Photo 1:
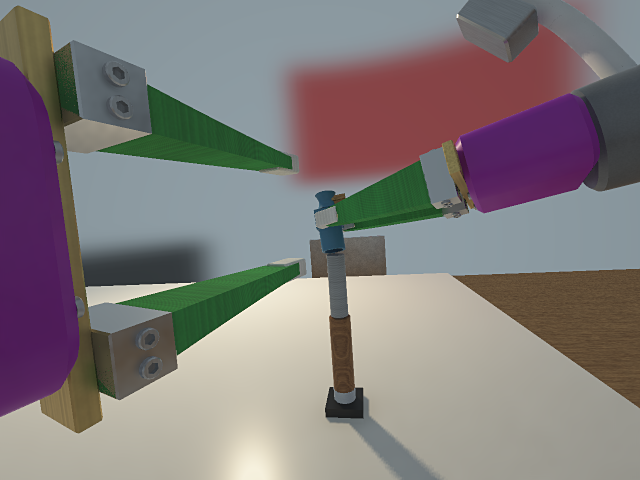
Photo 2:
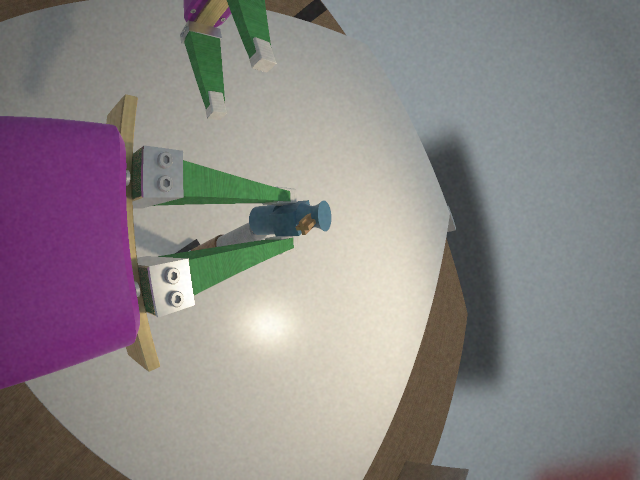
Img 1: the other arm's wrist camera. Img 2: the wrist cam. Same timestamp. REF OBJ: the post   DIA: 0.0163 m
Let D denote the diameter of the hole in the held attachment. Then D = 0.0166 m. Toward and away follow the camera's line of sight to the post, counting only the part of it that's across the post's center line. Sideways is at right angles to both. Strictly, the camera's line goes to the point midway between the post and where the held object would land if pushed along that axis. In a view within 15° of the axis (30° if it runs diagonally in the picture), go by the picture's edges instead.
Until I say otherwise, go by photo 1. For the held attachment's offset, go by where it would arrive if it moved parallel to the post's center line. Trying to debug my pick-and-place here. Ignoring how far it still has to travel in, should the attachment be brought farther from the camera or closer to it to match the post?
Farther
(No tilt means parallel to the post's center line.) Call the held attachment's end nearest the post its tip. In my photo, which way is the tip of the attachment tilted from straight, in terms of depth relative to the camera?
Toward the camera
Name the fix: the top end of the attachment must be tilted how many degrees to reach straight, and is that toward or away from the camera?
17 degrees toward the camera
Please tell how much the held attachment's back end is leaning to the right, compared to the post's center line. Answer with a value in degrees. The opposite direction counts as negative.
-5
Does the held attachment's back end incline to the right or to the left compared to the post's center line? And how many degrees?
Left, 5°
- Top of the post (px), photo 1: [335, 253]
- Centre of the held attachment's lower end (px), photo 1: [333, 250]
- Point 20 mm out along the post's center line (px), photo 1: [333, 231]
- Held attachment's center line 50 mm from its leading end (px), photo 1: [325, 197]
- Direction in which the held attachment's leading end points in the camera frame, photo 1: [0.14, 0.96, -0.23]
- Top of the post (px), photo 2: [259, 229]
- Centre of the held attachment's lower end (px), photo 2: [258, 220]
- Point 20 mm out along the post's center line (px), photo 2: [276, 222]
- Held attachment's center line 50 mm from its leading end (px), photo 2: [320, 216]
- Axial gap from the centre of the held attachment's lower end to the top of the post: 3 mm
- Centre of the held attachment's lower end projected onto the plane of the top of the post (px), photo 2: [255, 221]
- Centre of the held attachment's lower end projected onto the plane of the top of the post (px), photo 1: [334, 254]
